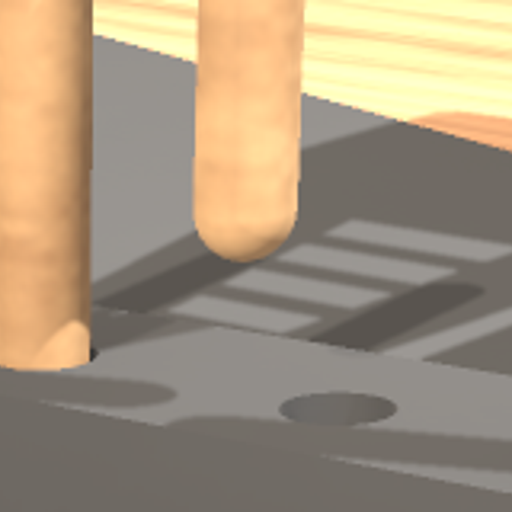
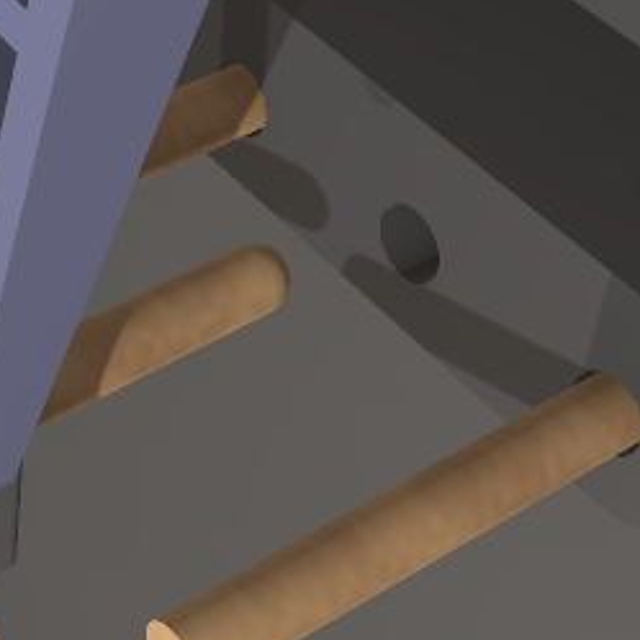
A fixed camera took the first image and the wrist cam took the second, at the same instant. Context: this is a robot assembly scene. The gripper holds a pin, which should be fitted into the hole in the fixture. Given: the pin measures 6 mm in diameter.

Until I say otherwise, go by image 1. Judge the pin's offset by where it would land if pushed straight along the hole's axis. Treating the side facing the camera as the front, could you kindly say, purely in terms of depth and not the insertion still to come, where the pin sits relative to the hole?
Behind it
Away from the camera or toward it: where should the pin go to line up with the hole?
Toward it
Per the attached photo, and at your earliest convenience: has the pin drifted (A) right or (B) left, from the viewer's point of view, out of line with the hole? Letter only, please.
B
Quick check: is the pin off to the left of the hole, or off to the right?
It's off to the left.
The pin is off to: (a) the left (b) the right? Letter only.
a
